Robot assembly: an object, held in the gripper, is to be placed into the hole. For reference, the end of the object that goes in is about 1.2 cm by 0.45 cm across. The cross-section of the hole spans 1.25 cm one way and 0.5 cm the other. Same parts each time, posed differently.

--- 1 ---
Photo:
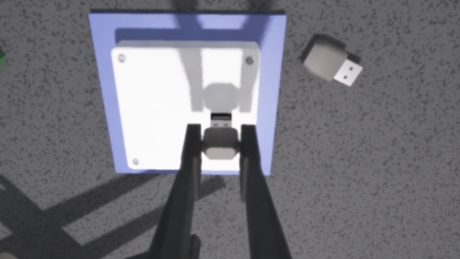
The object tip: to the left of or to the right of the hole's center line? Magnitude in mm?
0.0 mm

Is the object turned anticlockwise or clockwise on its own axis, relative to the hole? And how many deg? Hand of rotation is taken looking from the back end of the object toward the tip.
0 degrees

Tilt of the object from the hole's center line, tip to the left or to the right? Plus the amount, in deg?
0 degrees

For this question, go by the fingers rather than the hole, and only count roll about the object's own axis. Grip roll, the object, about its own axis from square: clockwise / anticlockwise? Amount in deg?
0 degrees

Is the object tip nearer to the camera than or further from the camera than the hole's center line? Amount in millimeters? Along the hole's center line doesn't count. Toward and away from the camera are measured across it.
0.0 mm
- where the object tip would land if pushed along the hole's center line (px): [221, 117]

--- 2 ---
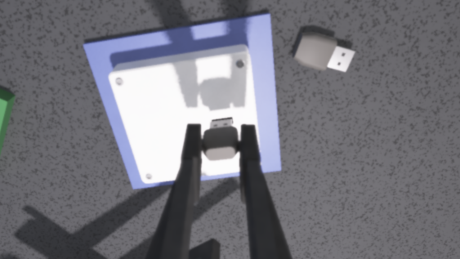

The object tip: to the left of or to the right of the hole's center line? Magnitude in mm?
left, 0.8 mm

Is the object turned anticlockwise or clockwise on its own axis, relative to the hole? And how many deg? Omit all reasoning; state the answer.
clockwise, 1 degree

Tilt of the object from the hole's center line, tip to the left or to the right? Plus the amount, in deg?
right, 1 degree

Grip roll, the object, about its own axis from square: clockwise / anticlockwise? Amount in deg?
anticlockwise, 8 degrees

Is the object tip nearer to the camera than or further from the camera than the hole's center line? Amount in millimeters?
nearer, 4.6 mm
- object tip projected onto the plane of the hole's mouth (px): [220, 114]

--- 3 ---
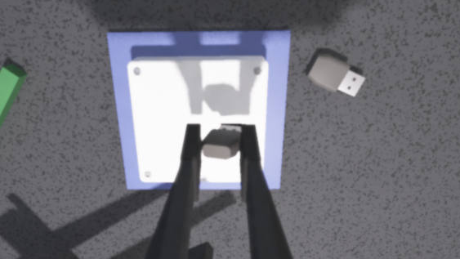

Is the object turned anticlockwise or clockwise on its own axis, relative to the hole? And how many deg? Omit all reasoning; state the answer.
clockwise, 1 degree

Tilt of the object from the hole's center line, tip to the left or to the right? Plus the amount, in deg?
right, 14 degrees

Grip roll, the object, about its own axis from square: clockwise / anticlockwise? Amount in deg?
0 degrees

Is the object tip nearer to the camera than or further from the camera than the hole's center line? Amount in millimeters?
nearer, 3.3 mm
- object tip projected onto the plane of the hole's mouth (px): [231, 121]

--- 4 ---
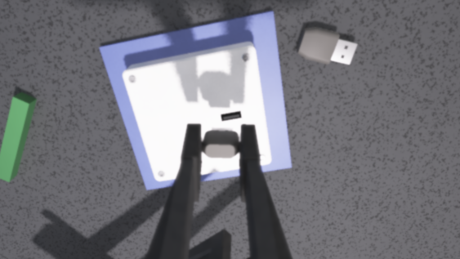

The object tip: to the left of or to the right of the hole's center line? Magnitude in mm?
left, 4.8 mm

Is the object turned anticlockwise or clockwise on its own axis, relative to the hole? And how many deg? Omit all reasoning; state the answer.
clockwise, 12 degrees

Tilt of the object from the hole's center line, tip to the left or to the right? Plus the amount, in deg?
right, 1 degree

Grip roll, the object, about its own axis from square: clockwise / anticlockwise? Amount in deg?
0 degrees

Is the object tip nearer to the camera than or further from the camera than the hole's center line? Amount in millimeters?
further, 1.2 mm
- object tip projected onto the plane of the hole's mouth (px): [222, 117]

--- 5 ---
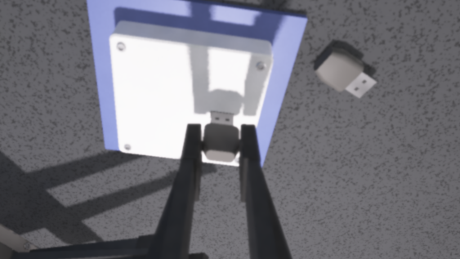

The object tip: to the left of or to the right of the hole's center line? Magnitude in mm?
right, 0.1 mm

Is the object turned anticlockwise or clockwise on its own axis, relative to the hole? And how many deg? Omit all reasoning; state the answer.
0 degrees

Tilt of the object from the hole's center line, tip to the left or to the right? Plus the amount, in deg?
0 degrees

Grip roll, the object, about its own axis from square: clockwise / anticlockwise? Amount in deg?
clockwise, 7 degrees

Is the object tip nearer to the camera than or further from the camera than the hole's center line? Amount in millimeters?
nearer, 0.2 mm
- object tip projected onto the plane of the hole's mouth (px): [222, 115]

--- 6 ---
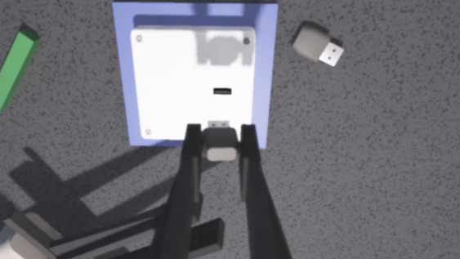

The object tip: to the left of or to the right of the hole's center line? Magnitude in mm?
left, 1.2 mm

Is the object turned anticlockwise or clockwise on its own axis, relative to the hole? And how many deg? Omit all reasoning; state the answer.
0 degrees

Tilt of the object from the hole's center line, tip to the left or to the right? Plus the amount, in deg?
left, 6 degrees

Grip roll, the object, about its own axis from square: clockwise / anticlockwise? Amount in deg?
0 degrees

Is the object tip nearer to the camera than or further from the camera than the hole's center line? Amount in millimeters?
further, 1.8 mm
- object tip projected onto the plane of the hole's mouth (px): [220, 93]

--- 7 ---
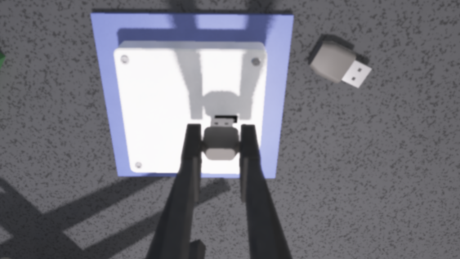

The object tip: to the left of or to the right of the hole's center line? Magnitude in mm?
left, 2.4 mm

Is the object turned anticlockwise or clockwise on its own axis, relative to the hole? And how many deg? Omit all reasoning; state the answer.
0 degrees

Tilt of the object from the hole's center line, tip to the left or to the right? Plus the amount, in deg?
right, 1 degree

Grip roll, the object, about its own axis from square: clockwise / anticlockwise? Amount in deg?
0 degrees

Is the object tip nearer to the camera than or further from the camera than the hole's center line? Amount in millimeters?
nearer, 0.1 mm
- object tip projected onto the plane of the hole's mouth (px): [221, 119]

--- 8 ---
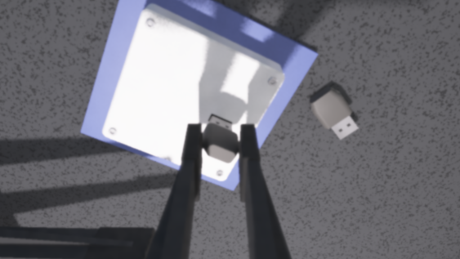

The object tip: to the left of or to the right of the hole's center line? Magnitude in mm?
right, 0.2 mm

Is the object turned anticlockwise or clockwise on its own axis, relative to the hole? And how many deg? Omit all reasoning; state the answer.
0 degrees

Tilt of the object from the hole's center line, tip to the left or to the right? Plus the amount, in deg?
0 degrees

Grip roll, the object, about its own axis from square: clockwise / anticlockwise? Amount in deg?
clockwise, 25 degrees

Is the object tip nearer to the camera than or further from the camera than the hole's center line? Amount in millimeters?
further, 0.1 mm
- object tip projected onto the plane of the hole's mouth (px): [220, 121]
